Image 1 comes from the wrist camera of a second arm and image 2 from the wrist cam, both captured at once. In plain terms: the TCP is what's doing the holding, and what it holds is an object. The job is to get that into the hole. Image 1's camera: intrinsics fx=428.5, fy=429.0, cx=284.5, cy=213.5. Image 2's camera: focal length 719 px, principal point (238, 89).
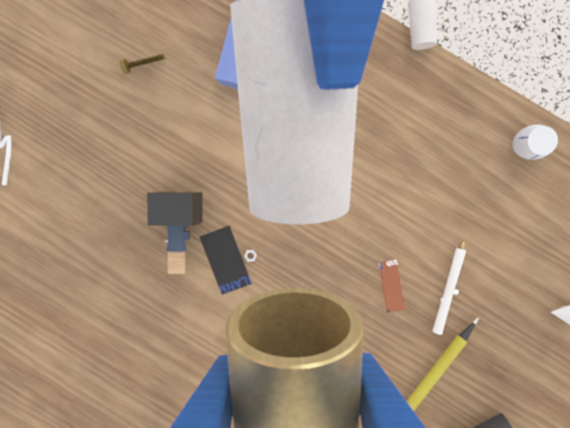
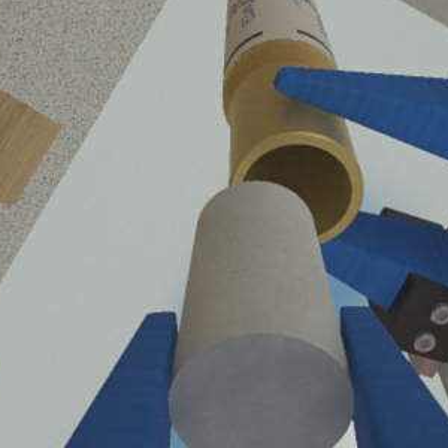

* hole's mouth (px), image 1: (294, 321)
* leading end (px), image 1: (299, 206)
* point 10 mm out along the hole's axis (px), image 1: (293, 273)
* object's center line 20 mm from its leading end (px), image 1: (297, 99)
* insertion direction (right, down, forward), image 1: [0.02, 0.94, 0.34]
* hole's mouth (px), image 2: (296, 193)
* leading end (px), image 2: (255, 232)
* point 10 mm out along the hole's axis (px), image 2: (300, 223)
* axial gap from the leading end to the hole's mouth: 19.6 mm
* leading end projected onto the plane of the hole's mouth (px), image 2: (253, 172)
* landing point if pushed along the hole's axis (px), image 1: (300, 295)
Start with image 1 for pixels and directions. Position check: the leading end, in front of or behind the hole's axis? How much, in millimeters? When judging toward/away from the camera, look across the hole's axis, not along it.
behind, 9.3 mm
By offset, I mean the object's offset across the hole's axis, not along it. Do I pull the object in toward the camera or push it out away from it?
Pull it in toward the camera, 9.3 mm.
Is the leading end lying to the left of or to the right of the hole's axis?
right
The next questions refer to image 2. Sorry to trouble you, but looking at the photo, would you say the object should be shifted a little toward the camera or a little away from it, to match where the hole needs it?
away
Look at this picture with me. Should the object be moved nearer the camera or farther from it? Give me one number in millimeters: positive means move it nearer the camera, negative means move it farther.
-5.4 mm
